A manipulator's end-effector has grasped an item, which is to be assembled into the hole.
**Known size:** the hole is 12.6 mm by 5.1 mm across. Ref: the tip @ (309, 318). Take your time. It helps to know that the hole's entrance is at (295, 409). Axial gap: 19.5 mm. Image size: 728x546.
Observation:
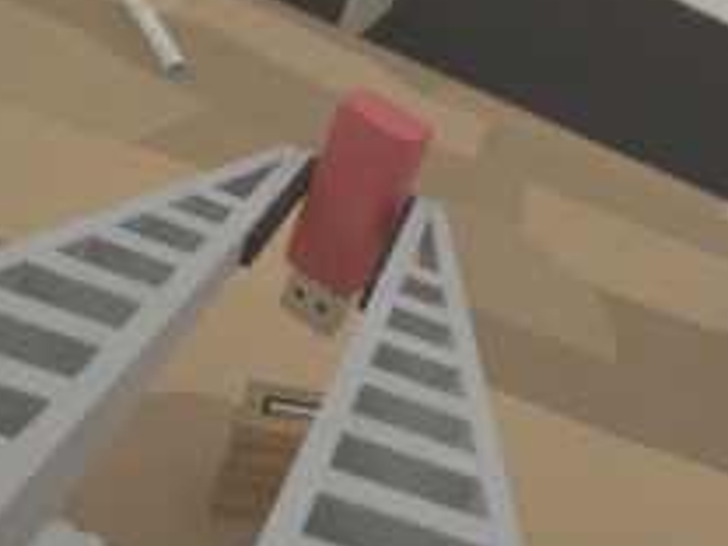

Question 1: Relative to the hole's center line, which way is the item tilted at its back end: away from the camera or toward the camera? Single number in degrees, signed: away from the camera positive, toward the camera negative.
0.7

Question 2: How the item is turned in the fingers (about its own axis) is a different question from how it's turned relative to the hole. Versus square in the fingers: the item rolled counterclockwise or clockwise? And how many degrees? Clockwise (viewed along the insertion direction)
Clockwise, 20.1°

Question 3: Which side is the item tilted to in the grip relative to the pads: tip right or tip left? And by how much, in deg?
Left, 0.3°

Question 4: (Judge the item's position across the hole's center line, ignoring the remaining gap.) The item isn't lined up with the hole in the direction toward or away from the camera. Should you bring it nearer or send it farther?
Nearer

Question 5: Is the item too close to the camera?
No.

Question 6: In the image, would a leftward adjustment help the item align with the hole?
No

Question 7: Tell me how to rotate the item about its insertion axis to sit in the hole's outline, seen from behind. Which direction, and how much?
Counterclockwise, 33.8 degrees
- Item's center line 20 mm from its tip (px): (340, 236)
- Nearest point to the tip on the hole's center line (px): (325, 337)
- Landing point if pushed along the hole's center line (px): (280, 390)
